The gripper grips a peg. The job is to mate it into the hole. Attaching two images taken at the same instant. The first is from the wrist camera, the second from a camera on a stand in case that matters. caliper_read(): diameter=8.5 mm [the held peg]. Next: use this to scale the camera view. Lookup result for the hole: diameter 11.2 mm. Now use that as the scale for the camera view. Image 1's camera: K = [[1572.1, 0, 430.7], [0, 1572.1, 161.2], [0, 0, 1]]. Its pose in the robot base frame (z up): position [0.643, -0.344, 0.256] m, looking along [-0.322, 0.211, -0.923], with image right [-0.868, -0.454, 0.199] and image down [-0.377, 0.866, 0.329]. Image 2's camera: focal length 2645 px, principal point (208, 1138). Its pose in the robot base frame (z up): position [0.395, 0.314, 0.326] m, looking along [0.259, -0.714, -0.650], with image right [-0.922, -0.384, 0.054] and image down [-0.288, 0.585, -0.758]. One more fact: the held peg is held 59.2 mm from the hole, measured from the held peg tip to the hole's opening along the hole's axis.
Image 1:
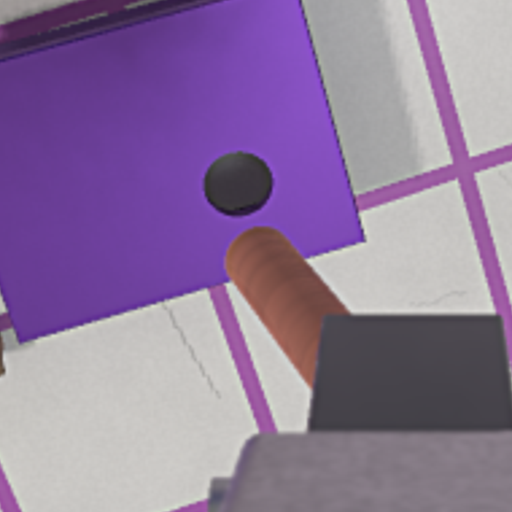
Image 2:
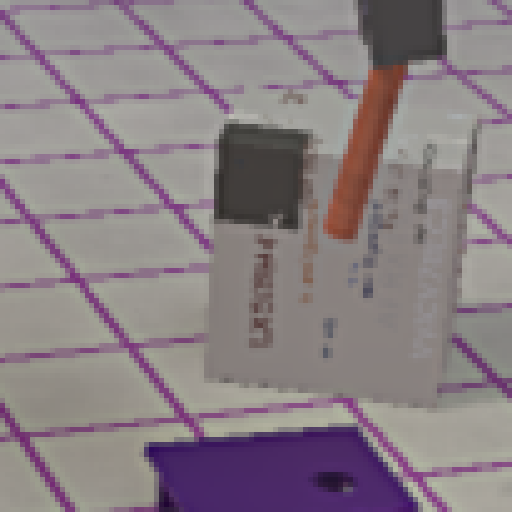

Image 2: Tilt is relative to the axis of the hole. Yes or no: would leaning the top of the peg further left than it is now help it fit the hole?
yes
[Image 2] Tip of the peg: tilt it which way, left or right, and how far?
12° to the right
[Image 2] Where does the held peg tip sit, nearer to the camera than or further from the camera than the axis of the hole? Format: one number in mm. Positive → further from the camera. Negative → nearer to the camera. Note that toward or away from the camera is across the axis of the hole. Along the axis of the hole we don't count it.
11.6
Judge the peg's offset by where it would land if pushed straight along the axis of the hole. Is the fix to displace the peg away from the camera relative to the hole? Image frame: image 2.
No
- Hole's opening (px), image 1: (238, 184)
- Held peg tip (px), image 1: (258, 258)
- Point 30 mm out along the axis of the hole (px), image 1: (256, 256)
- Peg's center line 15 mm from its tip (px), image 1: (297, 307)
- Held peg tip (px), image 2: (339, 232)
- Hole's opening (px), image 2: (333, 481)
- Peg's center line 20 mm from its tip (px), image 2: (363, 152)
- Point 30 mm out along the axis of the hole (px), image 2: (343, 369)
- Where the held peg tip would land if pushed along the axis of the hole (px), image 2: (319, 459)
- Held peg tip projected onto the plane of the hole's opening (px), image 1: (221, 113)
